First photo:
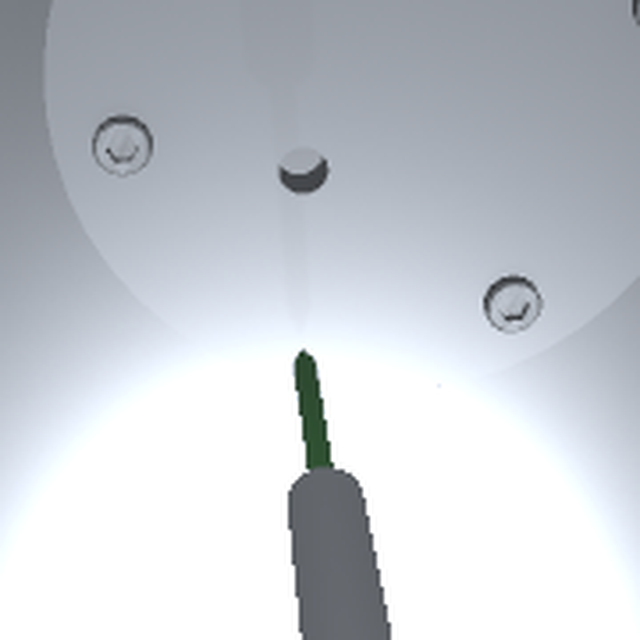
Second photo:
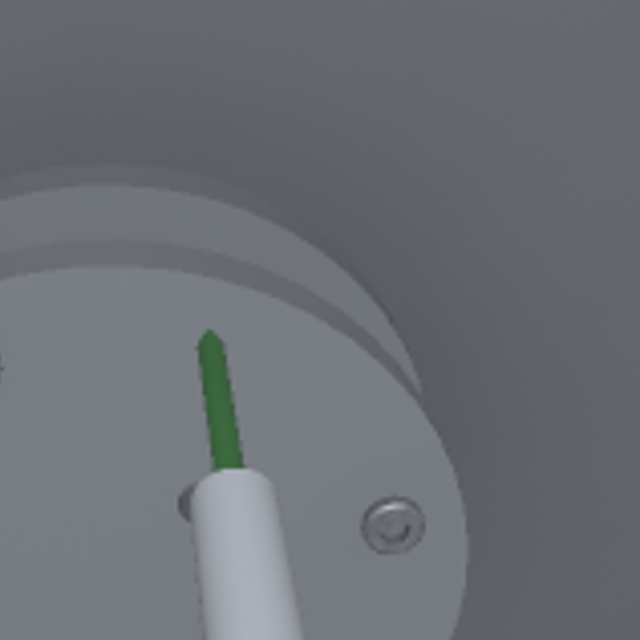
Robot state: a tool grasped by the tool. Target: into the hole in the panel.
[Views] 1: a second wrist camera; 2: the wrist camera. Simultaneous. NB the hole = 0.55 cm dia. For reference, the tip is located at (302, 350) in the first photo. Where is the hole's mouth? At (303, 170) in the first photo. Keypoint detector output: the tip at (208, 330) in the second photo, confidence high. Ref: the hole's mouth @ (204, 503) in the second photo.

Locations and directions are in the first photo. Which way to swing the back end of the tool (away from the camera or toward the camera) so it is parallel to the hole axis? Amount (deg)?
0°
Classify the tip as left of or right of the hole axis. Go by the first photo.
Left
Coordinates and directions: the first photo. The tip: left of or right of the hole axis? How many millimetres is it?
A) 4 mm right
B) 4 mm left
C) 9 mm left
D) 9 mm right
B
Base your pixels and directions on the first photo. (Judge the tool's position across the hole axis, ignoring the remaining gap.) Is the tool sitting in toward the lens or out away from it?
out
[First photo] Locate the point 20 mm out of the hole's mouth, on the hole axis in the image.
(316, 232)
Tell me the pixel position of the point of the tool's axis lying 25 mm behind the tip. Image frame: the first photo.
(318, 451)
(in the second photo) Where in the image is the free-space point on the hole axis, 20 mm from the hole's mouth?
(216, 606)
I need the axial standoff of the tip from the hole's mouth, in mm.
2 mm
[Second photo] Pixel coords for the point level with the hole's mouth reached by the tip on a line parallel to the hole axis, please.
(207, 323)
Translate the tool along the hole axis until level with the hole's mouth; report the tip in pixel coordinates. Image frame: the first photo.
(301, 345)
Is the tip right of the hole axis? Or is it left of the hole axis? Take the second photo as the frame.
Right
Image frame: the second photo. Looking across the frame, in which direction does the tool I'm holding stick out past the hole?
To the right.
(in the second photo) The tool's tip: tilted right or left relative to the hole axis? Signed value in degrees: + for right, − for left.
0
